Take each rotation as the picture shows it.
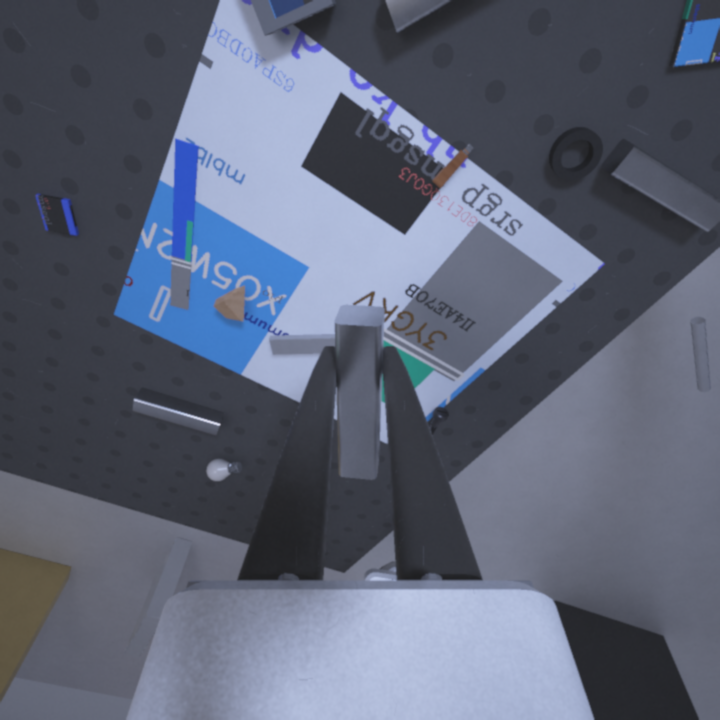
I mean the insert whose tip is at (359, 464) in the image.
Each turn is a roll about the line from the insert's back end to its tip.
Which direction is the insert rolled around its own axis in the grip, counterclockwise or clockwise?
Clockwise
